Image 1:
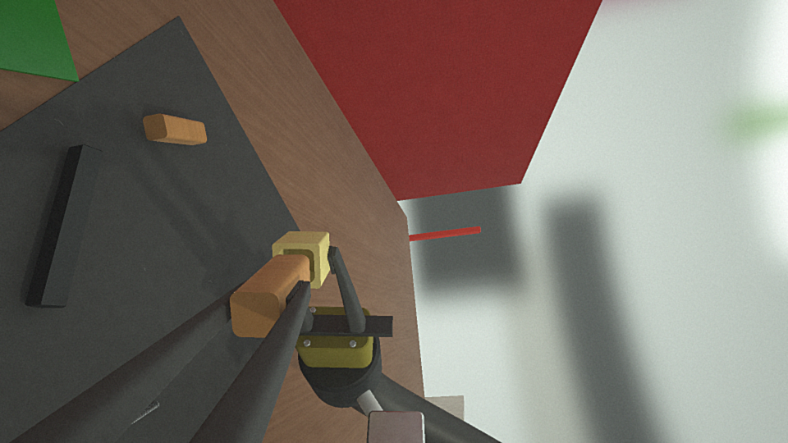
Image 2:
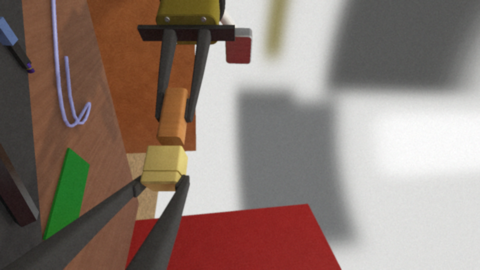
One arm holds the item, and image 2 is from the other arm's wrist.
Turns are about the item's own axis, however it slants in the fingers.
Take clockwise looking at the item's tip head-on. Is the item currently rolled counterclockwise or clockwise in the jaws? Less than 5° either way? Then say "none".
none
